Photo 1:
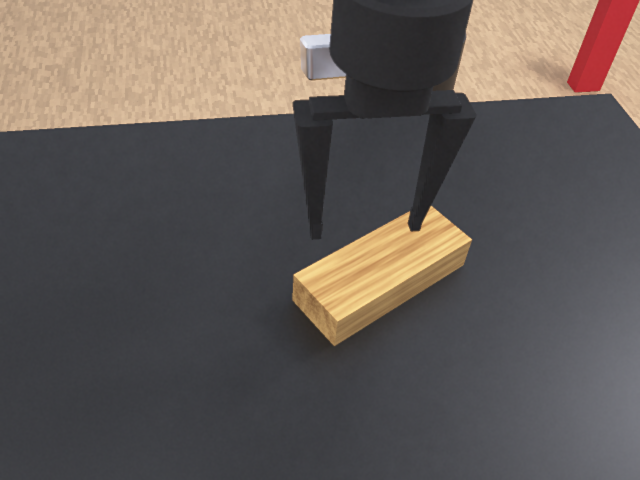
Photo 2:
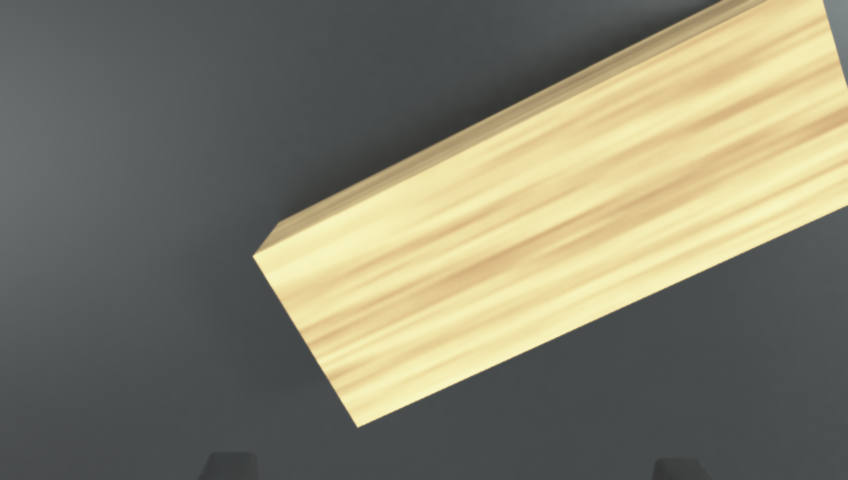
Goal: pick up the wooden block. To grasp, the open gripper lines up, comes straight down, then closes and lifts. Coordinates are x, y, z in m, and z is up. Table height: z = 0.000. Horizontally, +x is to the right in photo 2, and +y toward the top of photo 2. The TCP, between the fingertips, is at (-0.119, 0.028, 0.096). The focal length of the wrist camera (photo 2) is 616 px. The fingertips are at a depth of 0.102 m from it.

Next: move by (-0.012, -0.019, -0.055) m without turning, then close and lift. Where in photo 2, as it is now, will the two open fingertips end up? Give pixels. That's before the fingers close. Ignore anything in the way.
(267, 399) and (518, 403)

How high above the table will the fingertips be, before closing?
0.040 m

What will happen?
The fingers miss it, and close on air.
